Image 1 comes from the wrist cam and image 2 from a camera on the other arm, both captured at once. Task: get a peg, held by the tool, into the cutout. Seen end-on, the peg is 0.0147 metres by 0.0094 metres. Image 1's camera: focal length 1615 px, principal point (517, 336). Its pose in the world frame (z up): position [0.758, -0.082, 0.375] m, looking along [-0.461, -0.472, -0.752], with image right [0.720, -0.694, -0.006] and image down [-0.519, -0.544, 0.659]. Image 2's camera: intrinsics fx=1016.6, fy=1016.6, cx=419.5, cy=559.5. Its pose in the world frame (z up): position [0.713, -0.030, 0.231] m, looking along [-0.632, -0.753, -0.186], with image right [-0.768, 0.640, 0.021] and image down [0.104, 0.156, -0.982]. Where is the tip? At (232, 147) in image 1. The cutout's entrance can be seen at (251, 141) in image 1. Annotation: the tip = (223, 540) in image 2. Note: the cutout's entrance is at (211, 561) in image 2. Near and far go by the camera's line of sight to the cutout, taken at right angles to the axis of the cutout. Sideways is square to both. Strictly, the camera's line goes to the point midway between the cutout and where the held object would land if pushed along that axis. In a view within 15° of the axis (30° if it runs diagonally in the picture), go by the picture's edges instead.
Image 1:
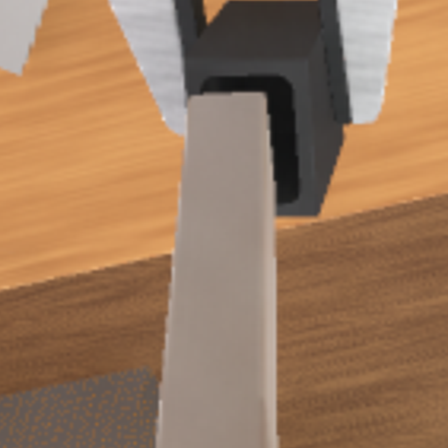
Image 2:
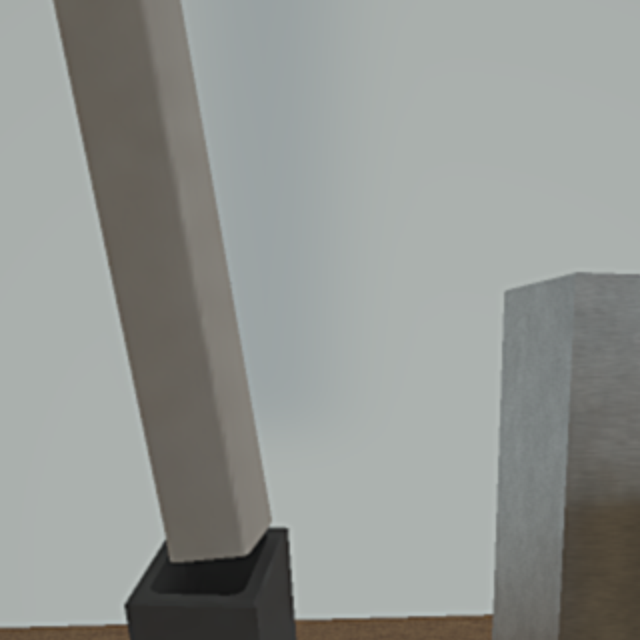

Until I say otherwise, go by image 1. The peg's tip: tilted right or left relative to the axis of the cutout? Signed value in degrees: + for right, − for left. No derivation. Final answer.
-11
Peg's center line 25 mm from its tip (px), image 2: (184, 332)
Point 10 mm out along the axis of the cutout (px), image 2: (203, 486)
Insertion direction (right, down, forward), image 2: [0.01, 0.88, 0.47]
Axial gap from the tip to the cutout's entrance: 3.0 mm
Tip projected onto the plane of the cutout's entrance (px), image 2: (226, 561)
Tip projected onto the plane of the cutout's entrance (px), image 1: (236, 140)

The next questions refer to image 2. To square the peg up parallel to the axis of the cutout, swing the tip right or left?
Left
